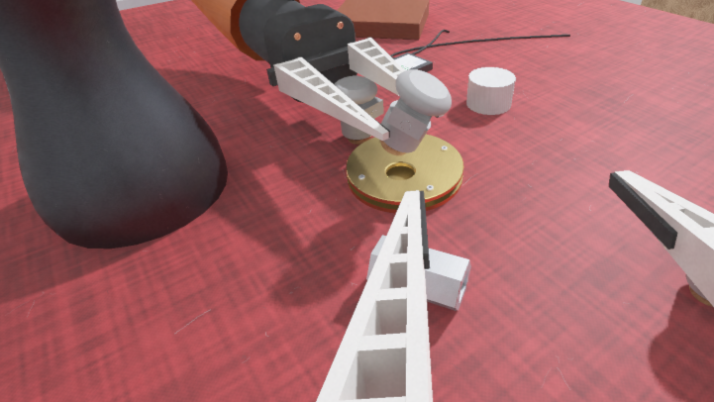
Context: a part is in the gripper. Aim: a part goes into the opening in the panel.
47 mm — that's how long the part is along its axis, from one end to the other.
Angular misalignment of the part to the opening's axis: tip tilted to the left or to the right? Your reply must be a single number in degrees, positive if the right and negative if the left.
-26

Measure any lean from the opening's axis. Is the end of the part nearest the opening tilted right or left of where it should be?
left

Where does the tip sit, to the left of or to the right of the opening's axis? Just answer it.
Left

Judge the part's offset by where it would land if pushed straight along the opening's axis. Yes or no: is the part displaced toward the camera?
Yes

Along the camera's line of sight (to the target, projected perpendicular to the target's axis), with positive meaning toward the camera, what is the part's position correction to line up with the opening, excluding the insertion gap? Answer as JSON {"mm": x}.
{"mm": -9.9}

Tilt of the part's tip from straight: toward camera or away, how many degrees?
Away, 6°

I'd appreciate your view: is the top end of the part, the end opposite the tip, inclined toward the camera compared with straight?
Yes
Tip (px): (393, 145)
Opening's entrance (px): (400, 170)
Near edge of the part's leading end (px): (392, 154)
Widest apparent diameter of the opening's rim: 29 px
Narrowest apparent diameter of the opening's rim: 17 px
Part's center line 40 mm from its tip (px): (422, 94)
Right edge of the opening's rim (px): (414, 170)
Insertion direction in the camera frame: [0.02, 0.74, 0.67]
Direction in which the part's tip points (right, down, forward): [-0.42, 0.61, 0.67]
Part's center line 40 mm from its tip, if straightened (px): (391, 84)
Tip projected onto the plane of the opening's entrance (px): (394, 179)
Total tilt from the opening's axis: 27°
